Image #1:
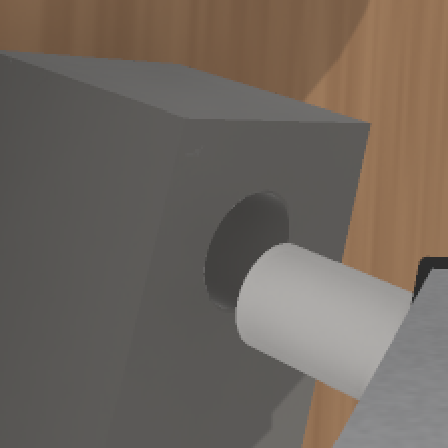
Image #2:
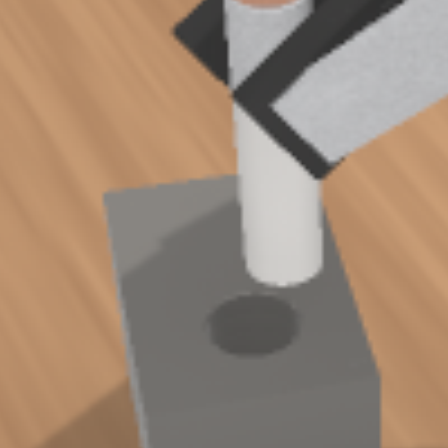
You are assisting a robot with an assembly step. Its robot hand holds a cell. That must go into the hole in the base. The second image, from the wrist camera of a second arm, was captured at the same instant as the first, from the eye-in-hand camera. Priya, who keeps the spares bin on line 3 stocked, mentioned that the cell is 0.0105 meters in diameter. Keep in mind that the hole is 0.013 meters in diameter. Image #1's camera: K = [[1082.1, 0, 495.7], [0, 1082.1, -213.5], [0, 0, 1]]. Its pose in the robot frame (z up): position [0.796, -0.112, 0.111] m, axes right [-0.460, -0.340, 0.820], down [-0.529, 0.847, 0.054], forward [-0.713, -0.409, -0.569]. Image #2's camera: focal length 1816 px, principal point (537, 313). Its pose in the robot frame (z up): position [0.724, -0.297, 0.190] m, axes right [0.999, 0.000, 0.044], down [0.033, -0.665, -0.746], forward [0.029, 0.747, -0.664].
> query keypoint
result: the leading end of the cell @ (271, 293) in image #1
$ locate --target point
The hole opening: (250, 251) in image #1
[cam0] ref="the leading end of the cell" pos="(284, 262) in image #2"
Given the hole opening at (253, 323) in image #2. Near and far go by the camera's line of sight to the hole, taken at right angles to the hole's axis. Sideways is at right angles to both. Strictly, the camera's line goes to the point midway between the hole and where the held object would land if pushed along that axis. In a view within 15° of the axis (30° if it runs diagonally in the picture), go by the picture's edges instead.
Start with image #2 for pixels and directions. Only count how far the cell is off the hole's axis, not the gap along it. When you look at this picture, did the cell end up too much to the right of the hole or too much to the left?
right

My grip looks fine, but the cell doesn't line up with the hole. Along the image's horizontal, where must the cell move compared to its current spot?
To the left of it.

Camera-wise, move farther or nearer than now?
Nearer

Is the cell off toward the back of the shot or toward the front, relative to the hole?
Toward the back

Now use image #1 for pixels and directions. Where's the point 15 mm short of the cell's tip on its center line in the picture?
(377, 341)

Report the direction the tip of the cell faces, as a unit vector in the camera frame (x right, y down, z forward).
[-0.82, -0.05, 0.57]

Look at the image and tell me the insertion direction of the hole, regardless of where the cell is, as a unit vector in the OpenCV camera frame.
[-0.82, -0.05, 0.57]

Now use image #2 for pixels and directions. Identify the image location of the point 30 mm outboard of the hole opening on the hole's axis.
(239, 149)

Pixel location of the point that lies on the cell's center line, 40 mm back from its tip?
(268, 13)

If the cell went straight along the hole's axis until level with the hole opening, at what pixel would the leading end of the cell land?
(287, 311)

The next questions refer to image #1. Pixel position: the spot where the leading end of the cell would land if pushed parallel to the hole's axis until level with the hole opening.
(215, 267)

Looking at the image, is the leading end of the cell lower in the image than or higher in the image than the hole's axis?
Lower
